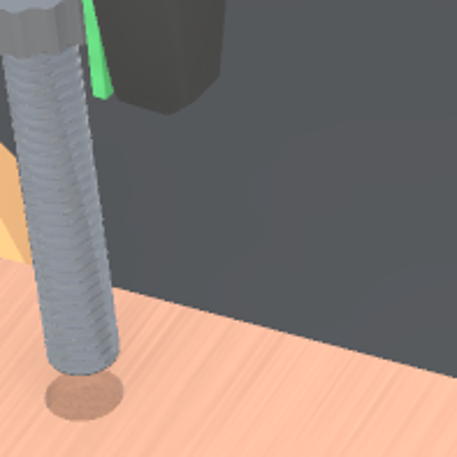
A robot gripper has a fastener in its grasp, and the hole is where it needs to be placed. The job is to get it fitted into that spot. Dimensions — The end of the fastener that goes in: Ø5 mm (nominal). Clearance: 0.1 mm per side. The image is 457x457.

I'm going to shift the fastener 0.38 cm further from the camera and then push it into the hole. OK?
Not yet. That move goes the wrong way. Move the fastener 0.38 cm nearer to the camera. Then slide it straight in.
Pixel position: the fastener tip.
x=83, y=353
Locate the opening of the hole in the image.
x=84, y=394
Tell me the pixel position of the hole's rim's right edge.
x=123, y=388
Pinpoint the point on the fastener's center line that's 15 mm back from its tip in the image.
x=58, y=179
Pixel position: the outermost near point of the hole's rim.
x=88, y=420
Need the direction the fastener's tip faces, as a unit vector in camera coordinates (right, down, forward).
[0.04, 0.78, 0.63]
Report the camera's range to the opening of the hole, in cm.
24.1 cm
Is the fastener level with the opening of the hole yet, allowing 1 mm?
yes
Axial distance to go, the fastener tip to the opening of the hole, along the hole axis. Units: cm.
0.02 cm
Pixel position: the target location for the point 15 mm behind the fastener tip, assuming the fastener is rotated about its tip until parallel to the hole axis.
x=58, y=179
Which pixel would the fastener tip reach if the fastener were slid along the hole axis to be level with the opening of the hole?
x=84, y=355
